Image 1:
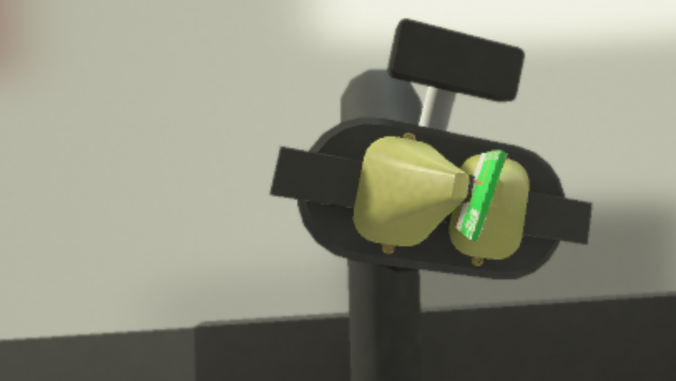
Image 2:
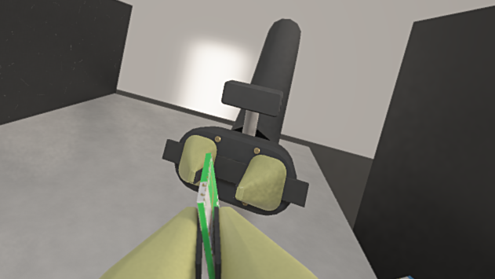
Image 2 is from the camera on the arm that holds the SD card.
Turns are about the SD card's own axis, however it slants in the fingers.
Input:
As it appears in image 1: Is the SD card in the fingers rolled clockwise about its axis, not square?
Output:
Yes
